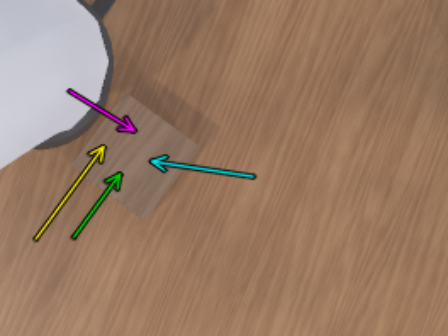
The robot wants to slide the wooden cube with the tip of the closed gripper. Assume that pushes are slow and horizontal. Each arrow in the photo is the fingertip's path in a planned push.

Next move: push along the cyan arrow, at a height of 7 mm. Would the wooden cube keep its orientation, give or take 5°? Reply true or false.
true
